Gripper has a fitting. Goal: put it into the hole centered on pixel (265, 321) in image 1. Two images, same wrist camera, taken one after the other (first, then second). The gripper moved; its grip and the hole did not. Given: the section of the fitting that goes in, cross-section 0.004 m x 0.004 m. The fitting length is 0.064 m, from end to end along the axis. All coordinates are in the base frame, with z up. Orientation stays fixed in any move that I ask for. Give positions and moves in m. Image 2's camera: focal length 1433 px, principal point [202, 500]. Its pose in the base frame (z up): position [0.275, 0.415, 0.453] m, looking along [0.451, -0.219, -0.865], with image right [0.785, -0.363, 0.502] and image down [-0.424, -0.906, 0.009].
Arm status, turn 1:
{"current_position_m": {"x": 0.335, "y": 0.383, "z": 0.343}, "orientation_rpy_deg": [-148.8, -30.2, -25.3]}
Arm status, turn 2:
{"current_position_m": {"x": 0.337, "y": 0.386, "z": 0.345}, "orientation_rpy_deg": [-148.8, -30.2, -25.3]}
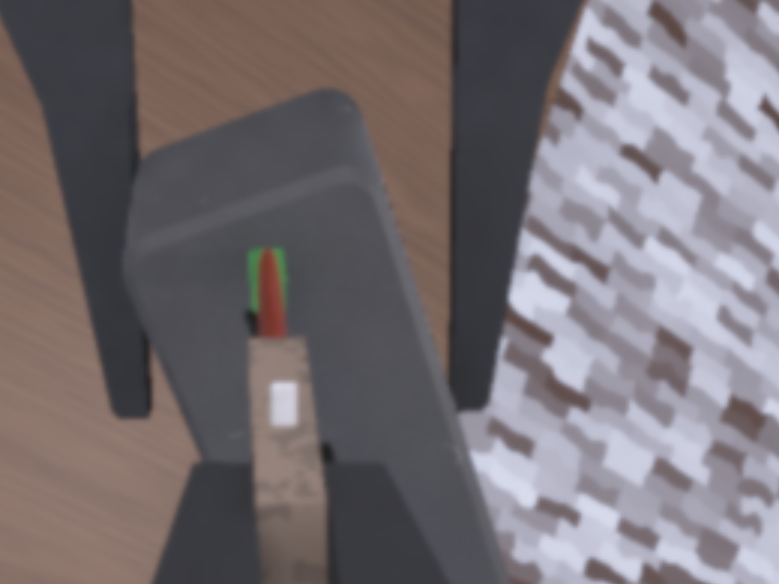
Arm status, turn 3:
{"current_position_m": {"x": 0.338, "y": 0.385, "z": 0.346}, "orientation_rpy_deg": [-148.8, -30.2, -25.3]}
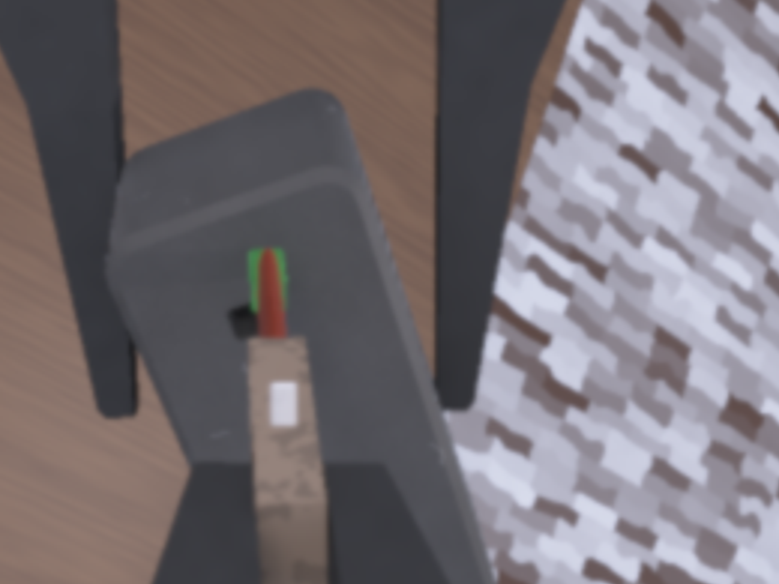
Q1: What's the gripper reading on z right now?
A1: 0.346 m
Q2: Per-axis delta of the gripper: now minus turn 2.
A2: {"x": 0.001, "y": -0.001, "z": 0.001}
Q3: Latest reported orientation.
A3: [-148.8, -30.2, -25.3]
